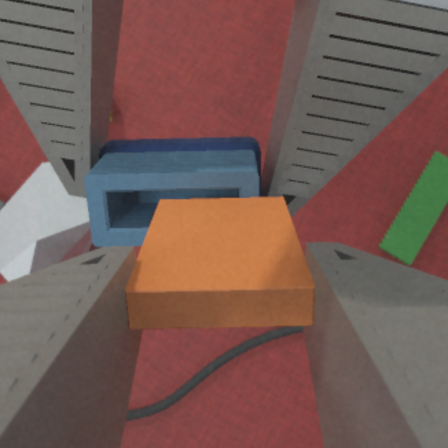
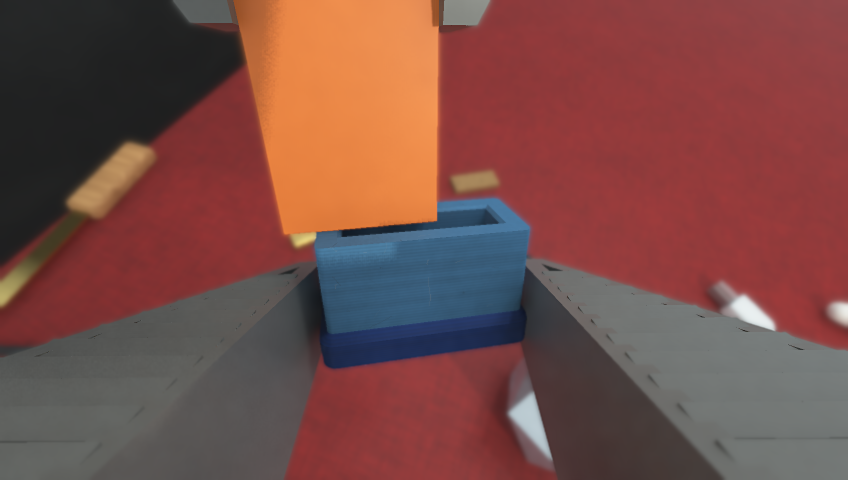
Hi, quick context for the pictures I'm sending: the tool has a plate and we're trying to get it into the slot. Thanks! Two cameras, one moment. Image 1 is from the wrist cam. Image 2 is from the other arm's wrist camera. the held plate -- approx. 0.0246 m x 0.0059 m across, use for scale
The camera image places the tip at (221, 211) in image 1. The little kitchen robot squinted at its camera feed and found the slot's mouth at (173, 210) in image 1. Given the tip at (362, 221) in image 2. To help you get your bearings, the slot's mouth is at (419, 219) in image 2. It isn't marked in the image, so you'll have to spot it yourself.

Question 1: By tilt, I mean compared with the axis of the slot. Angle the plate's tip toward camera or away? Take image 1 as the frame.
toward
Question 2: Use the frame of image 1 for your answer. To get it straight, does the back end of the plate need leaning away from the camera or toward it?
Away from the camera
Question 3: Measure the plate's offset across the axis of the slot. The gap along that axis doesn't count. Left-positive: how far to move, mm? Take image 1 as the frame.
10 mm
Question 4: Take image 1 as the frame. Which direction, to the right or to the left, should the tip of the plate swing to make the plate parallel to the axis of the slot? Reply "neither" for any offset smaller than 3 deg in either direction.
neither
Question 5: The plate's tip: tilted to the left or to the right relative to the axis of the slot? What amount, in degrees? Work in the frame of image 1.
0 deg
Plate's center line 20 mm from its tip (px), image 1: (221, 253)
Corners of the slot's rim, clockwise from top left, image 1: (105, 192), (239, 190), (239, 227), (109, 229)
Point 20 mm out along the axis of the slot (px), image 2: (418, 95)
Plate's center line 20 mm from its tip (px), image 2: (349, 95)
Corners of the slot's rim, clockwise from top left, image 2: (341, 216), (485, 205), (501, 221), (340, 235)
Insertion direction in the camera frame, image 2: [0.01, 0.90, 0.44]
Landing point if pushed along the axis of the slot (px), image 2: (362, 222)
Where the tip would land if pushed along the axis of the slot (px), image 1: (222, 211)
